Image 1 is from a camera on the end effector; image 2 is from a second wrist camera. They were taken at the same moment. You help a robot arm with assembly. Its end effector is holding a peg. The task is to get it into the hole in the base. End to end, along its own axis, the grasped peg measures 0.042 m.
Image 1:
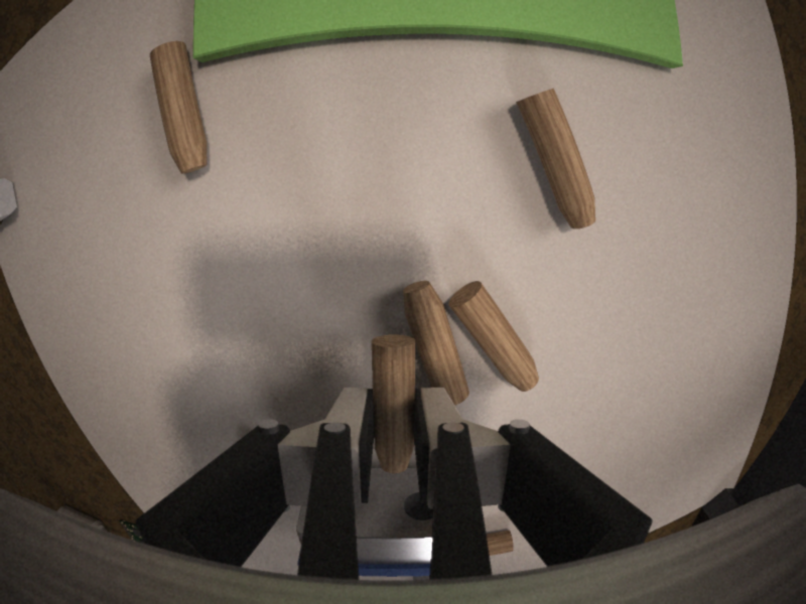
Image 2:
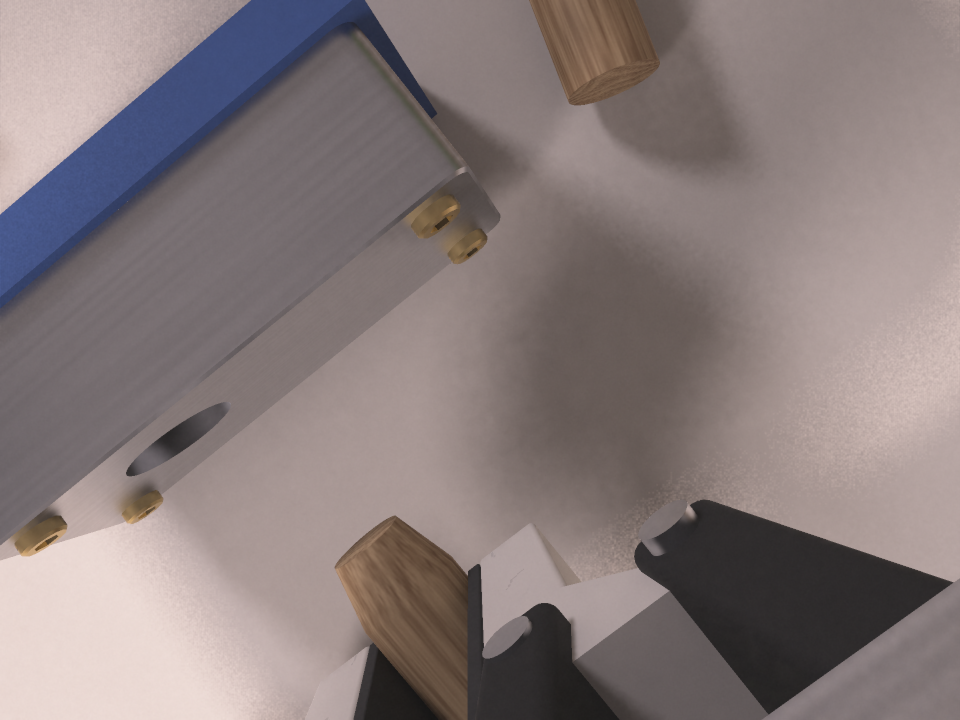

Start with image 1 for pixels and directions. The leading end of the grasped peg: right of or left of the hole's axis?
left

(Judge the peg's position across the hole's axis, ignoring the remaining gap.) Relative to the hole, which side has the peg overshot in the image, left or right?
Left

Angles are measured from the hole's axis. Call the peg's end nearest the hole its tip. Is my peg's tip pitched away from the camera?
No.

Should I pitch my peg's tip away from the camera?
Yes.

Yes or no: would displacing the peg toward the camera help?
No

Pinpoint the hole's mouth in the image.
(422, 505)

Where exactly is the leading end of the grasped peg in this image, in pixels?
(394, 465)

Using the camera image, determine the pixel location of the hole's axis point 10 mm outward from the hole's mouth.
(423, 487)

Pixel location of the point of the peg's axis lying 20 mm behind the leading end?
(393, 411)

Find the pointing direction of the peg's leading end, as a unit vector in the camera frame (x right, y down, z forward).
[0.01, 0.98, 0.19]

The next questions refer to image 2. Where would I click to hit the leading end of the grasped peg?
(365, 541)

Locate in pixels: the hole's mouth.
(179, 439)

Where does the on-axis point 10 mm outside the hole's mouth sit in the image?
(233, 511)

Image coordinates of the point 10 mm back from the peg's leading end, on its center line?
(424, 612)

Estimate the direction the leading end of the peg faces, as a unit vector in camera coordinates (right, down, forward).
[-0.63, -0.78, -0.08]

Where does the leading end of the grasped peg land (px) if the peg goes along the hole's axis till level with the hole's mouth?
(247, 383)

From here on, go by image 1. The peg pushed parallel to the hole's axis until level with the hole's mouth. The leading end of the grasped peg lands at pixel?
(394, 506)

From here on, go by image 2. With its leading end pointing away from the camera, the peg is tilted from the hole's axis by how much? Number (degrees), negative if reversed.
-9

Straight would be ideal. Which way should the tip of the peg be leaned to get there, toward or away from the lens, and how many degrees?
Away from the lens, 9°
